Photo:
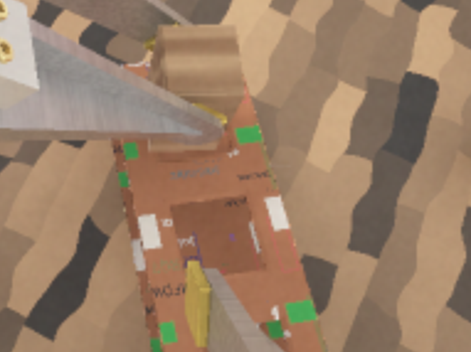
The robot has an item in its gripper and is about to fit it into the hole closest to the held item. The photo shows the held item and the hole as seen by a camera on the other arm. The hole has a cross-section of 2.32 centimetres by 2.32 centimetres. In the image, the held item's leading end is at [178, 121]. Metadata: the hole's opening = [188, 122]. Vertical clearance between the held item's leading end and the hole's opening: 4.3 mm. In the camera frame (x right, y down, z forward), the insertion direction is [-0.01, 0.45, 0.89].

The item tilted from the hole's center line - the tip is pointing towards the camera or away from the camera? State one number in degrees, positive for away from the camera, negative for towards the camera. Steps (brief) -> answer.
If it were straight, the item would be seen about 30° from end-on
It's seen about 25° from end-on
Its top leans 30 - 25 = 5° towards the camera, so its tip points away from the camera
=> 5
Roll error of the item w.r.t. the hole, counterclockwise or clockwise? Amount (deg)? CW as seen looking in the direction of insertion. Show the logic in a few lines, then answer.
Across its tip, its midline runs from [148, 122] to [208, 120]
Matched to the hole, that would run from [149, 125] to [207, 117]
So it's rolled about 6° clockwise
=> Clockwise, 6 degrees
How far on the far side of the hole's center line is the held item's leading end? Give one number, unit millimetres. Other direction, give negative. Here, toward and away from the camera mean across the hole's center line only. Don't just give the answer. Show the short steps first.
Tip at [178, 121], hole at [188, 122]
Gap along the axis ≈ 4.3 mm
Pushed straight in, it lands at [176, 127]
Its miss has a component of 7.8 px towards the camera
Scale that way ≈ 2.78 px/mm
Offset = 7.8 / 2.78 = 2.8 mm
=> -2.8
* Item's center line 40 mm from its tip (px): [201, 59]
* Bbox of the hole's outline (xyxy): [145, 87, 233, 160]
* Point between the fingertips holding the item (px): [199, 88]
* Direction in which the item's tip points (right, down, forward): [-0.02, 0.36, 0.93]
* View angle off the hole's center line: 30 degrees
